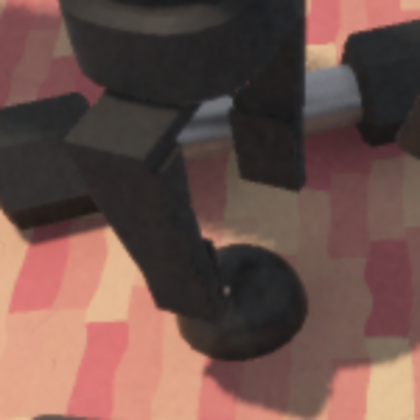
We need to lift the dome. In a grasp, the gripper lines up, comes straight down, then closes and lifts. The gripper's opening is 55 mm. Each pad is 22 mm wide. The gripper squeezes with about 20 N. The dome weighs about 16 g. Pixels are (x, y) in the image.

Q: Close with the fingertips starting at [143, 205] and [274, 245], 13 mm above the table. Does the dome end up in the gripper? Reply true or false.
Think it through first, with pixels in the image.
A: Way in: a finger hits the dome at [258, 251].
Answer: false
